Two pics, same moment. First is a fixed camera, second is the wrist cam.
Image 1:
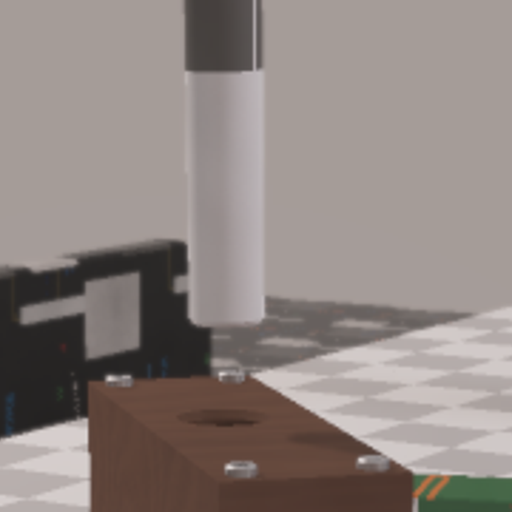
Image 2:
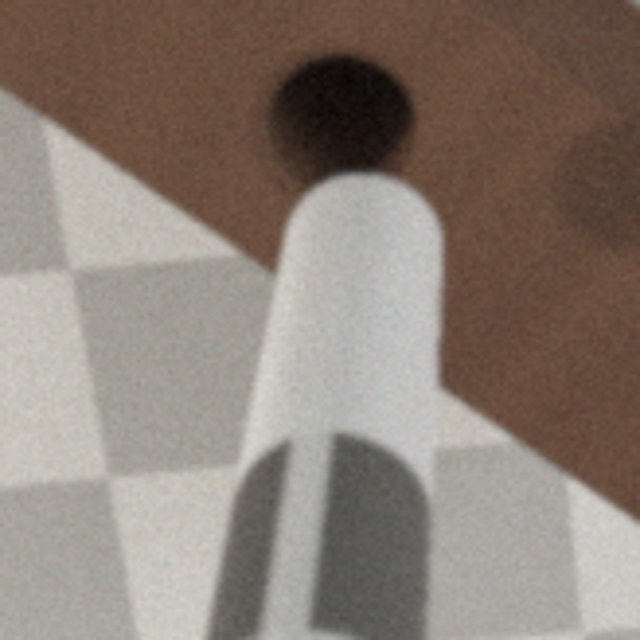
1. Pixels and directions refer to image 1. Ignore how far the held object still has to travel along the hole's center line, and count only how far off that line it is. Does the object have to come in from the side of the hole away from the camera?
No
